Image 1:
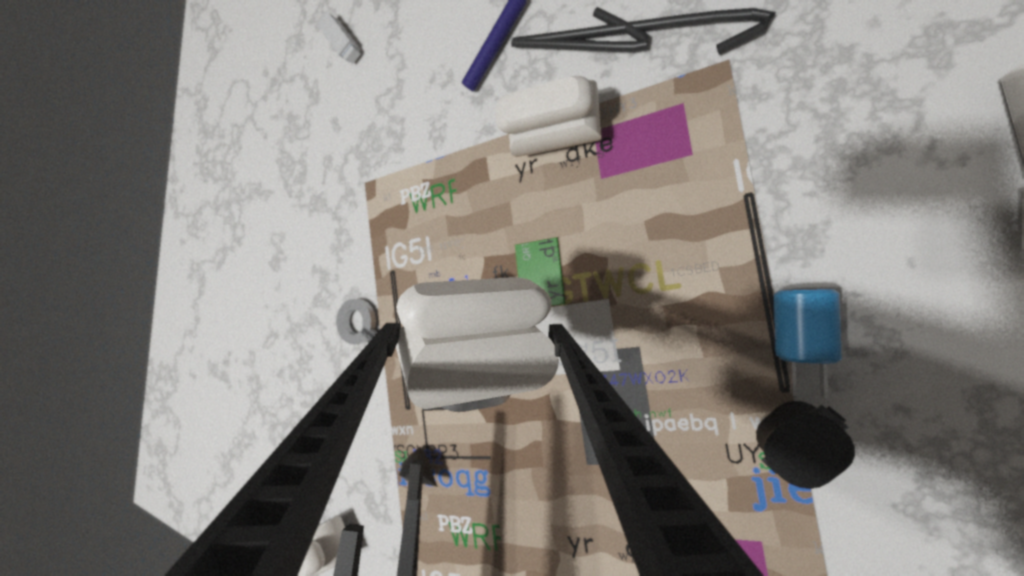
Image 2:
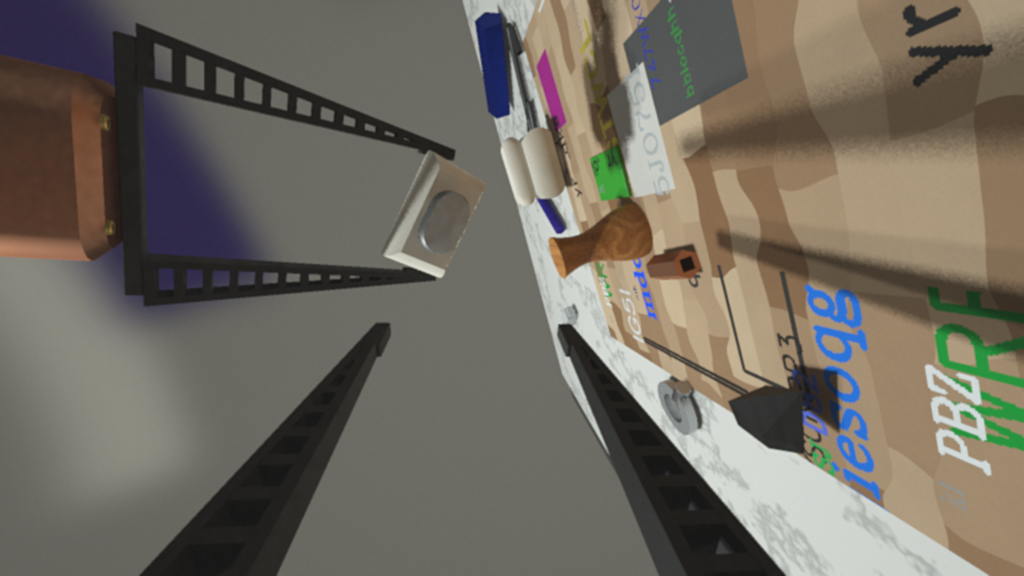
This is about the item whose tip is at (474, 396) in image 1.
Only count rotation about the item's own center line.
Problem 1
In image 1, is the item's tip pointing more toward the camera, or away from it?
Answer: Away
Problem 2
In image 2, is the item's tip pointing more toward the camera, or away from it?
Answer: Toward
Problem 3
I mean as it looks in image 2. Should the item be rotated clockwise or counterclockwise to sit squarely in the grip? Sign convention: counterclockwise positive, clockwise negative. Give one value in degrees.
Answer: 17
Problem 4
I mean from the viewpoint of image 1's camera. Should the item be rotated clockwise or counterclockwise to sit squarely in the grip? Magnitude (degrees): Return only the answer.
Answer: 17° clockwise
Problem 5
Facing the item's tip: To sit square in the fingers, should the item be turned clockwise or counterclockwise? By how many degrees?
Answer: 17° counterclockwise
